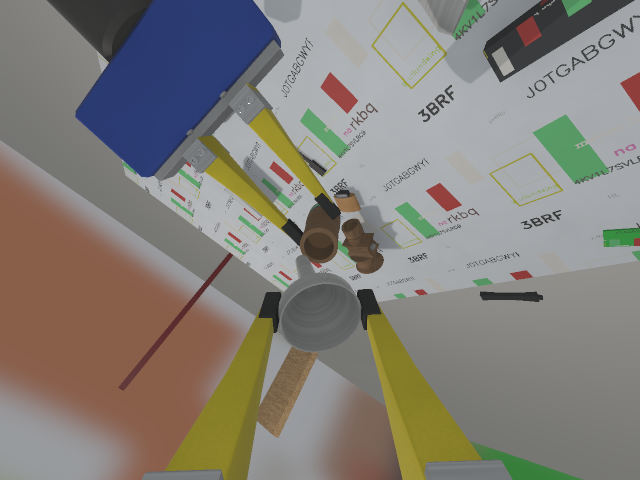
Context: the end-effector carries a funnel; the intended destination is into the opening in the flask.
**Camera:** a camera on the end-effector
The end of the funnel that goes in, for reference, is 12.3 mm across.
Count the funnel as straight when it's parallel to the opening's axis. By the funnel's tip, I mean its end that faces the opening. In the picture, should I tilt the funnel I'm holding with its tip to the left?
No
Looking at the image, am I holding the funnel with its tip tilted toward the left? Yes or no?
Yes
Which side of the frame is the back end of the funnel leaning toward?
Right
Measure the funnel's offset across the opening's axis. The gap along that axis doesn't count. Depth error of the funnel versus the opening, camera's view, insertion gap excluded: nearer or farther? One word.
farther
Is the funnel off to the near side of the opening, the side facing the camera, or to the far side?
far
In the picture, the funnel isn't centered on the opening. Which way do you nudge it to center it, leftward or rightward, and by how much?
Rightward, 9.0 mm
